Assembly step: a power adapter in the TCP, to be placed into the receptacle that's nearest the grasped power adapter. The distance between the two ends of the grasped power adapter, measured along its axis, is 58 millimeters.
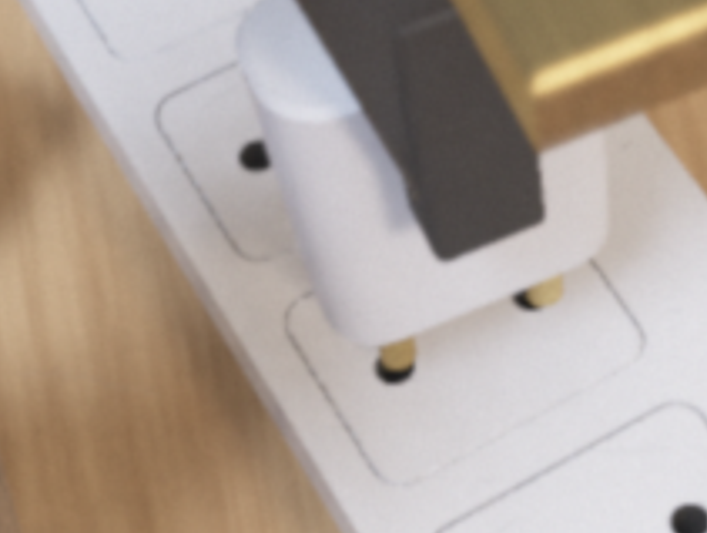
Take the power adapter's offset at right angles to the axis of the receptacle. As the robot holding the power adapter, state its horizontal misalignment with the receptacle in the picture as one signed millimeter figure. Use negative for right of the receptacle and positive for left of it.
-1.2 mm
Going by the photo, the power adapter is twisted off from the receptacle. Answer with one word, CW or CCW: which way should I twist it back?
CCW
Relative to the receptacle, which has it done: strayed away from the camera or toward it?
toward
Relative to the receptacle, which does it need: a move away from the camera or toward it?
away
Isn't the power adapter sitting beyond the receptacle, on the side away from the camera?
No
